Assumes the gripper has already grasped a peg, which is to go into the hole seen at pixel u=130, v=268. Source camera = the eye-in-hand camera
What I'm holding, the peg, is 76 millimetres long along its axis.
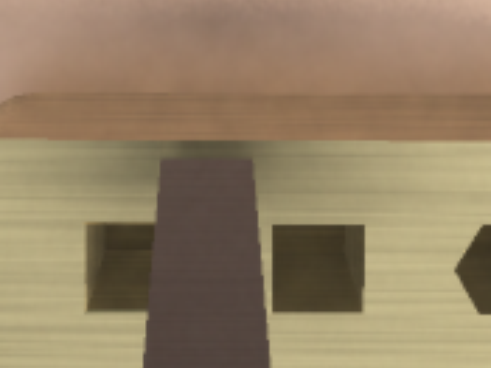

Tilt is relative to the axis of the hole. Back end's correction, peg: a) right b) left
b
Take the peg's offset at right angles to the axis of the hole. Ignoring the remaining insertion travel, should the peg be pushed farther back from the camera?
Yes.
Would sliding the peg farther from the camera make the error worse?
No
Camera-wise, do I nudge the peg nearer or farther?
farther
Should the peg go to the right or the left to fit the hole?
It should go to the left.
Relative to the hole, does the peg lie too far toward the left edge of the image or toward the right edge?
It lies too far toward the right edge.
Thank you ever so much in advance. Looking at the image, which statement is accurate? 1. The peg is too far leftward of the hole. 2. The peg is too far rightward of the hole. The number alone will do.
2
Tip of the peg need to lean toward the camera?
No
